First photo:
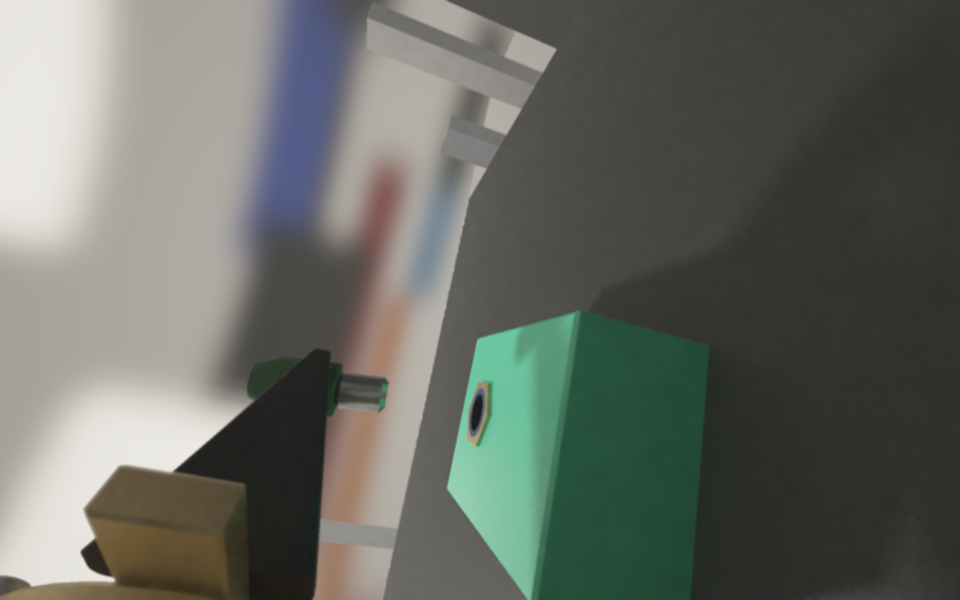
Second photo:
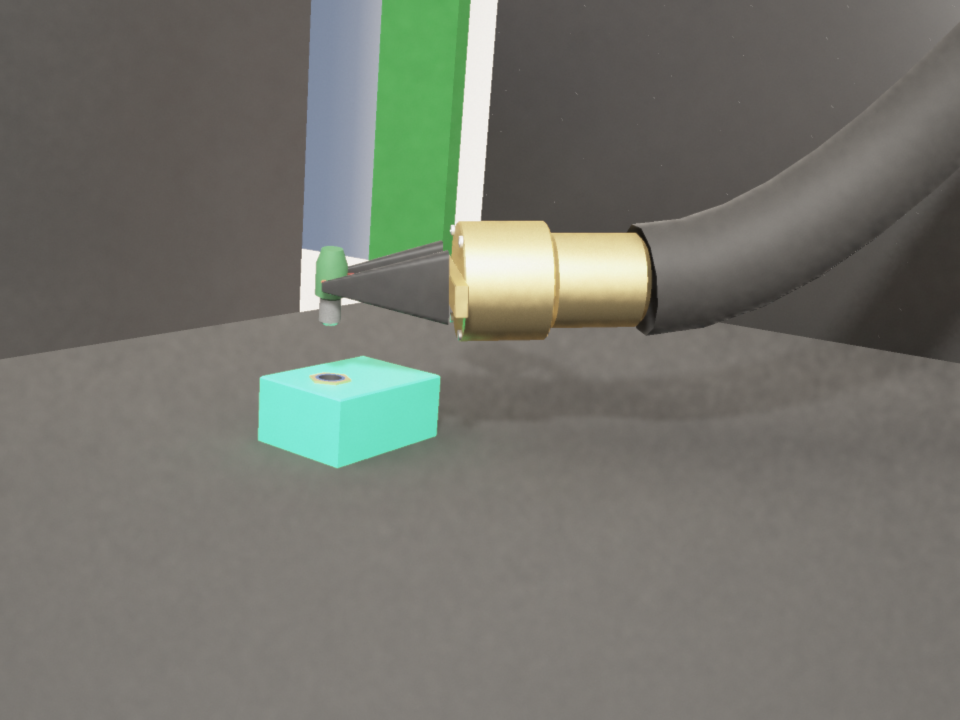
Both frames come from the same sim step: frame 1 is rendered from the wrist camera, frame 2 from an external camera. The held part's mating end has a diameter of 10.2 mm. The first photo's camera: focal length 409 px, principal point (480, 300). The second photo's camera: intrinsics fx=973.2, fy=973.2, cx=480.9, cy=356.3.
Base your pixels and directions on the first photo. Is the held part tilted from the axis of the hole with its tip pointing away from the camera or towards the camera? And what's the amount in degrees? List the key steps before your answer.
Tip at (387, 395)
30 mm back along its center line: (276, 382)
If it were straight, that would be at (276, 373)
The difference has a component of 2.0 px away from the camera
At about 0.67 px/mm, that's 2.0 / 0.67 = 3.0 mm
Its tail end leans asin(3.0 / 30) = 6° that way, so its tip points towards the camera
Answer: towards, 6°

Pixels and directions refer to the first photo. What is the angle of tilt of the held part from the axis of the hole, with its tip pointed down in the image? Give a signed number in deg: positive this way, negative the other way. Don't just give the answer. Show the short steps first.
Tip at (387, 395)
30 mm back along its center line: (276, 382)
If it were straight, that would be at (276, 373)
The difference has a component of 9.3 px down in the image
At about 3.85 px/mm, that's 9.3 / 3.85 = 2.4 mm
Its tail end leans asin(2.4 / 30) = 5° that way, so its tip points up in the image
Answer: -5

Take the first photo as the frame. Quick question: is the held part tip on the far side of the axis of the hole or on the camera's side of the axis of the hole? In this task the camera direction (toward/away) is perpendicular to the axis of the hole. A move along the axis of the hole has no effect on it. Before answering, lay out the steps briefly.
The first photo: tip at (387, 395), hole at (476, 412)
The second photo: tip at (329, 323), hole at (330, 377)
Let g be the gap along the axis, d the offset away from the first photo's camera, and s the offset downward in the first photo
s ≈ 0.1 mm
In the first photo it looks 26.1 mm out along the axis: 0.96 g + 0.28 d = 26.1
In the second photo it looks -1.4 mm across the axis (right is positive): -0.66 d + 0.75 s = -1.4
Solving: g = 26.5 mm, d = 2.2 mm
Answer: far side

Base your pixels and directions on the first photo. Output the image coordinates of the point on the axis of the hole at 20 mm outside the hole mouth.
(410, 399)

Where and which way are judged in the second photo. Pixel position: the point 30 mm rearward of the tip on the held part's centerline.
(331, 260)

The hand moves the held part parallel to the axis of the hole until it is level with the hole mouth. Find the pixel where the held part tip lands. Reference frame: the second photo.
(327, 378)

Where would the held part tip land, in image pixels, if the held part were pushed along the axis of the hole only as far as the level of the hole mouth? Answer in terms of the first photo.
(474, 412)
